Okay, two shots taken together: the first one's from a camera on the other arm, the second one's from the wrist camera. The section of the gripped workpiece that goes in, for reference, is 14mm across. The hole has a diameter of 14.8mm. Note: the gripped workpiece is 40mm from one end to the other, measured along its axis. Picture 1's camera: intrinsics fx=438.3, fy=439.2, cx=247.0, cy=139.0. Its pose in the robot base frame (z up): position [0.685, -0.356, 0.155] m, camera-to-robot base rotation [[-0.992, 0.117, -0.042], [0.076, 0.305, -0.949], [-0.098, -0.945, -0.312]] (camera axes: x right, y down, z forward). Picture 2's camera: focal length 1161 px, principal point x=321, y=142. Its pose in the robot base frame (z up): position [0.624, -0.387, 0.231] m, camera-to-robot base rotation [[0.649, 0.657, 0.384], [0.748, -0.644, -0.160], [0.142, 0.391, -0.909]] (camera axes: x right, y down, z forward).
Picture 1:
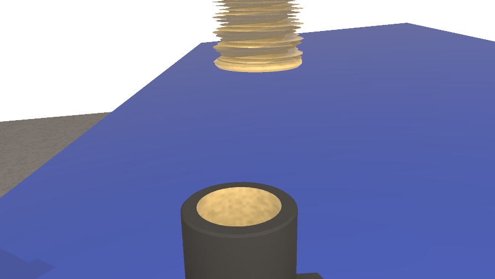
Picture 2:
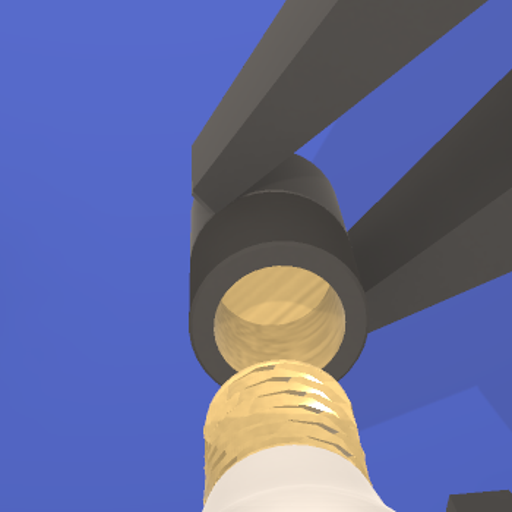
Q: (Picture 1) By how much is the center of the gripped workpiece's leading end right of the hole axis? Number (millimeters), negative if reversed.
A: 3.6

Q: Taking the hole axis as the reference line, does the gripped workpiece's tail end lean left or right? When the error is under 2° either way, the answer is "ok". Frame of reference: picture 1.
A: ok

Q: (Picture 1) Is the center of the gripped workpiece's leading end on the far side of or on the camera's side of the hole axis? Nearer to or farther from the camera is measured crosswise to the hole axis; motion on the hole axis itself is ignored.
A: camera's side

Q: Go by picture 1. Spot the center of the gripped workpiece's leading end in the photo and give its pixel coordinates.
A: x=258, y=65

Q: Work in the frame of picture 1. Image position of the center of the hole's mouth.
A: x=239, y=205

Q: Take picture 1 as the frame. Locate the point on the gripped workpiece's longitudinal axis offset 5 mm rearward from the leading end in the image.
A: x=258, y=31

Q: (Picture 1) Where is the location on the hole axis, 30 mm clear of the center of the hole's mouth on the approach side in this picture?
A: x=234, y=27

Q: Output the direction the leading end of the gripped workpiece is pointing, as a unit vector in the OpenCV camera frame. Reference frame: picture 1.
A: [0.02, 0.95, 0.32]

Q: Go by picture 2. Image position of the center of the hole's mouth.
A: x=280, y=325

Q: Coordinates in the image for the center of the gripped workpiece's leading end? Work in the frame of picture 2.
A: x=279, y=422

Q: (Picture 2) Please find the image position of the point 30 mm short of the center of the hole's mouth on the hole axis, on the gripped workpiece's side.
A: x=302, y=489

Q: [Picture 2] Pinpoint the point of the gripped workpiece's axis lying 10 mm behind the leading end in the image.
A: x=287, y=489

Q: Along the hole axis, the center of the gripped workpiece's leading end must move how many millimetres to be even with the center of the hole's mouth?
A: 24.4 mm

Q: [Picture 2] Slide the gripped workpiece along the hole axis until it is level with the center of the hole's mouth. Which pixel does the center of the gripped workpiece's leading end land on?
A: x=265, y=300

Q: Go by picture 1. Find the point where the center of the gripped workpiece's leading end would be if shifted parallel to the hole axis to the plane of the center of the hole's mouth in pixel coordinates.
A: x=259, y=206

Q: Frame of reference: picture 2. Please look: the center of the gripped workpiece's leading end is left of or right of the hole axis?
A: left

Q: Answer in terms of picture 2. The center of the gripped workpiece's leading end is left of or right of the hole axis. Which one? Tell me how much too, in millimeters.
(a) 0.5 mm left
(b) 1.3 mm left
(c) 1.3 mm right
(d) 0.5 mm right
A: b

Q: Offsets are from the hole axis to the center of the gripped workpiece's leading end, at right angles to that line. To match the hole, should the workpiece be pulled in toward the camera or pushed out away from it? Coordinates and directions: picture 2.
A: Pushed out

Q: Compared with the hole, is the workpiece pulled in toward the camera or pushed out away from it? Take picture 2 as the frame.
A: Pulled in

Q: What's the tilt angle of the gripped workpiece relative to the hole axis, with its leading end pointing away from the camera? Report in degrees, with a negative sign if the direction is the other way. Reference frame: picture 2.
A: 0
